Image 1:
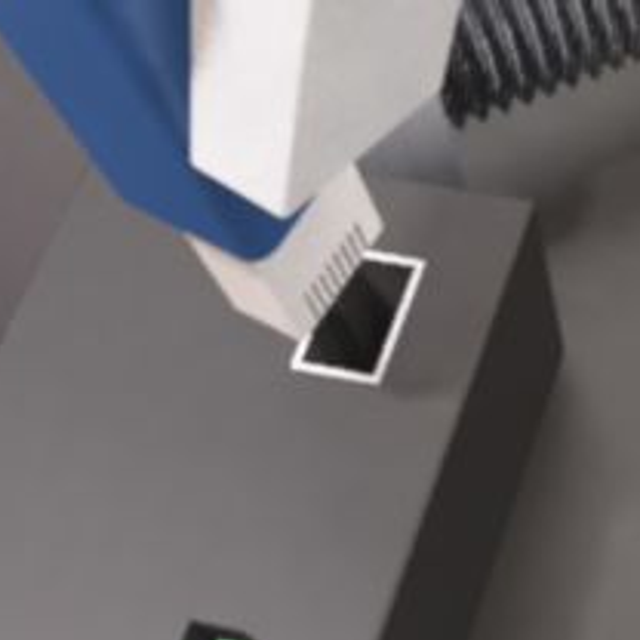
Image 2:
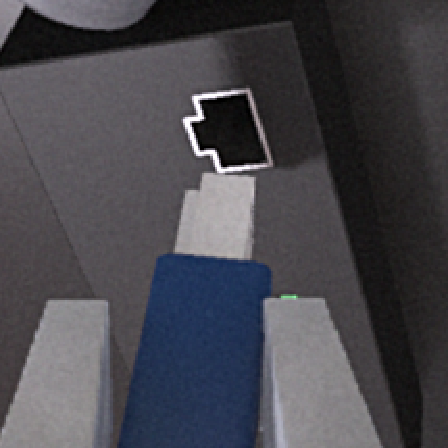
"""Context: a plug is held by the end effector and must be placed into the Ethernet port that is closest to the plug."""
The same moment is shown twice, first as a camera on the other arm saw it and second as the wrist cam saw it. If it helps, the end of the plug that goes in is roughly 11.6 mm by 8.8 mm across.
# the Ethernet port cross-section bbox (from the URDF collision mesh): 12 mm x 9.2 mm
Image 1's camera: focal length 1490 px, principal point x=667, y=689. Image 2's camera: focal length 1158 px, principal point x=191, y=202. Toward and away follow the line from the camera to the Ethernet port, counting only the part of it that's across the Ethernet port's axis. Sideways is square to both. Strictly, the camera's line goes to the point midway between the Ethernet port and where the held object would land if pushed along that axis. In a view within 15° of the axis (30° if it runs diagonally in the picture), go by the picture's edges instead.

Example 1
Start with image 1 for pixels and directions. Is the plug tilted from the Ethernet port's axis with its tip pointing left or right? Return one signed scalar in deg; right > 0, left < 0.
+4
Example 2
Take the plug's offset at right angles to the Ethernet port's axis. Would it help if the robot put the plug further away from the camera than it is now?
Yes
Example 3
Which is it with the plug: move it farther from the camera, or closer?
Move it farther from the camera, 3.1 mm.
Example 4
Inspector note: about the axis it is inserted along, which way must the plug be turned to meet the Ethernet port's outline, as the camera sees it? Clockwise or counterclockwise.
counterclockwise
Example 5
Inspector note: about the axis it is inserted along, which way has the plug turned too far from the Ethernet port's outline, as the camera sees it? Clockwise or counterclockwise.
clockwise
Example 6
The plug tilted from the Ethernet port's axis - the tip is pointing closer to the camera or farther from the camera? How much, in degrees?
5 deg farther
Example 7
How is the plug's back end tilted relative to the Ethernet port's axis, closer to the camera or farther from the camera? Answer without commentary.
Closer
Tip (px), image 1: x=310, y=269
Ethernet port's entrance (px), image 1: x=358, y=314
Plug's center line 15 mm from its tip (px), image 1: x=244, y=153
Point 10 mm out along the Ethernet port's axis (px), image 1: x=328, y=239
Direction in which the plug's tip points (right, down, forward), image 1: [0.08, 0.27, 0.96]
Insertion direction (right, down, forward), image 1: [0.06, 0.38, 0.92]
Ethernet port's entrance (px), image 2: x=233, y=131
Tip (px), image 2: x=229, y=204
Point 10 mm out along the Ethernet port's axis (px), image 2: x=221, y=177
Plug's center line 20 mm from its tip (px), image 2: x=209, y=326
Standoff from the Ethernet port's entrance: 11.0 mm
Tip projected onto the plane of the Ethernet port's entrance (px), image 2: x=241, y=153
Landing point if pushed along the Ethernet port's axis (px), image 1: x=346, y=350
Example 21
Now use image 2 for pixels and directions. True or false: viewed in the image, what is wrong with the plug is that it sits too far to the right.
True
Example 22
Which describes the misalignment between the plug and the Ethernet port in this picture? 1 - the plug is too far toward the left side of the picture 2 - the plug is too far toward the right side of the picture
2
